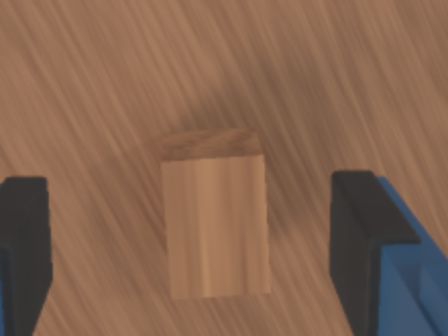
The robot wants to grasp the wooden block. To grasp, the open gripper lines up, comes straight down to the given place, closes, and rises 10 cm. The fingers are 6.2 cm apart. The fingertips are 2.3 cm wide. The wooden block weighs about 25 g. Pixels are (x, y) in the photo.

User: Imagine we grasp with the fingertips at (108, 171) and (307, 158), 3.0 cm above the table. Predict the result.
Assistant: The fingers miss it, and close on air.
